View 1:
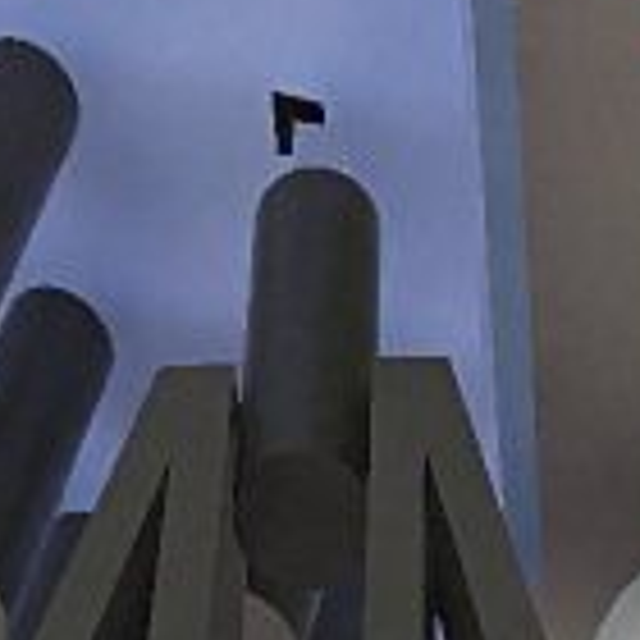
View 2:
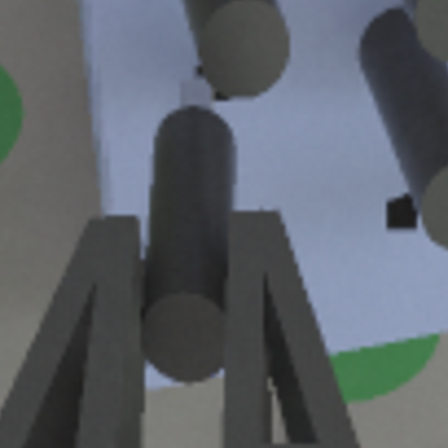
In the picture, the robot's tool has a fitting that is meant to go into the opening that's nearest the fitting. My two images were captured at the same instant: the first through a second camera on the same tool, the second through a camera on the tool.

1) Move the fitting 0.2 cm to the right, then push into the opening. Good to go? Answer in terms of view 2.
No. Swing the fitting's tail end 12° to the right, pivoting on its leading end. Then make that move, and slide it straight in.
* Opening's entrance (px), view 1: (299, 125)
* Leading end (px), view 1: (321, 150)
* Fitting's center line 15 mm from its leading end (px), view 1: (312, 338)
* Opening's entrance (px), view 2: (212, 81)
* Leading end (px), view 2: (197, 94)
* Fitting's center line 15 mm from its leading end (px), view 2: (192, 218)
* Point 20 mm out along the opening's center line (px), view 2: (257, 238)
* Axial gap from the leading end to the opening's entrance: 0.2 cm
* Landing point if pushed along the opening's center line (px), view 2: (194, 82)
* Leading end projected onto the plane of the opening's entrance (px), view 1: (328, 130)
